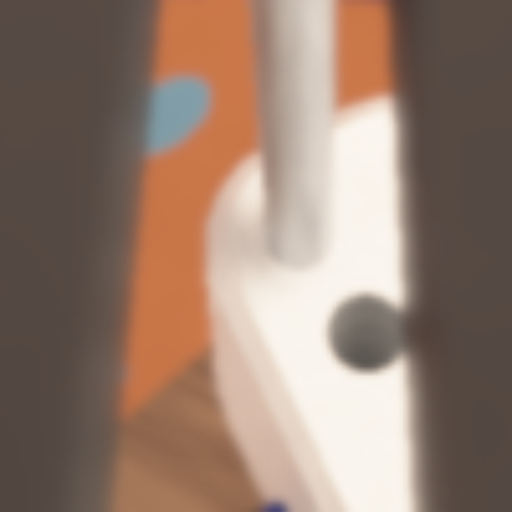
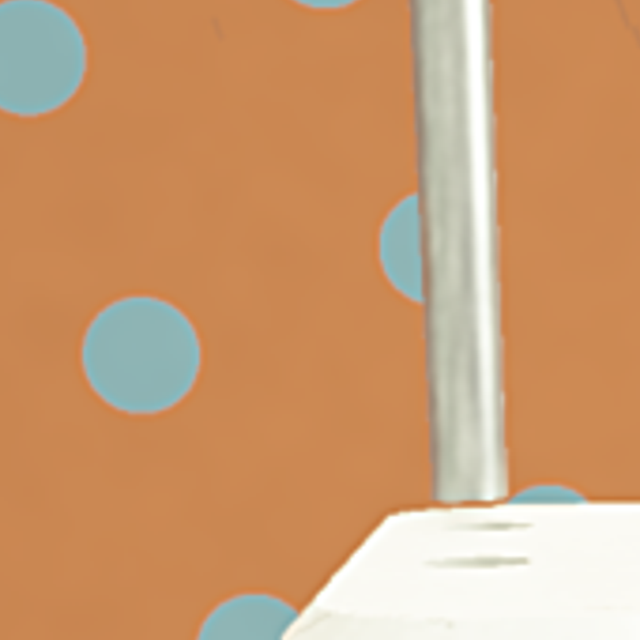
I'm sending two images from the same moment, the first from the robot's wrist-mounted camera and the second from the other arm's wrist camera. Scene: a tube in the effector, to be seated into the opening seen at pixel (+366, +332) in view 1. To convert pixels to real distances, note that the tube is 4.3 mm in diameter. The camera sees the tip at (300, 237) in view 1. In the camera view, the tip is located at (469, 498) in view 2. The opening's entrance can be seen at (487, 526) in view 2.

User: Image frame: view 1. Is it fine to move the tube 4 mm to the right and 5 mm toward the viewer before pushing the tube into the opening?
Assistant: Yes. It's already straight, so go ahead.
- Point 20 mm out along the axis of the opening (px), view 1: (376, 230)
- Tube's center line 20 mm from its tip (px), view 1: (296, 127)
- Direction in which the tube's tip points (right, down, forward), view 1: [0.04, 0.51, 0.86]
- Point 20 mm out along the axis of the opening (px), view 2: (478, 118)
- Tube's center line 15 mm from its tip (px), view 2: (458, 214)
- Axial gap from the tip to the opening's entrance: 1 mm
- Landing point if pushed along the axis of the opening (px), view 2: (469, 515)
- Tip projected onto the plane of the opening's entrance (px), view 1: (300, 242)
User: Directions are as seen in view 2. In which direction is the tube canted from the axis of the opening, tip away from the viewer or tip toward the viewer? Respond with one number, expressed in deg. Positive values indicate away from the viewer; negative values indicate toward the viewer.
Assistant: 0
